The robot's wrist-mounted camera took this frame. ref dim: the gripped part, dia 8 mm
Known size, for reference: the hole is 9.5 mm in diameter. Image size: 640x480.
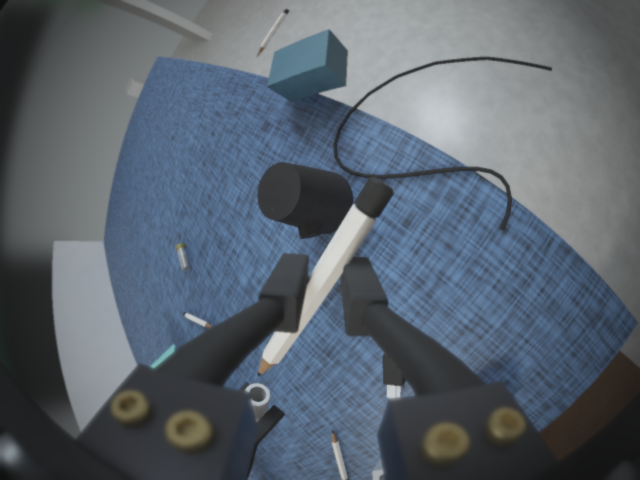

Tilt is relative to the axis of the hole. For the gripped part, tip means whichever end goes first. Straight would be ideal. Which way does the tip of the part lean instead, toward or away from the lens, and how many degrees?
Toward the lens, 5°
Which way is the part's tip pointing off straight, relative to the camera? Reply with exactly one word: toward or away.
toward
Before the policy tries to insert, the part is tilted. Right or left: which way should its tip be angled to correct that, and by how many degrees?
Right, 15 degrees
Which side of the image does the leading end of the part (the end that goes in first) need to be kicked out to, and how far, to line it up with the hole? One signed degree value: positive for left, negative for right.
-15°
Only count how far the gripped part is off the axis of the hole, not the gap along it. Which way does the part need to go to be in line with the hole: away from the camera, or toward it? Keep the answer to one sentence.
It needs to go away from the camera.
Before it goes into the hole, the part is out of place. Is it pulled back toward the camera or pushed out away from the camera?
Pulled back
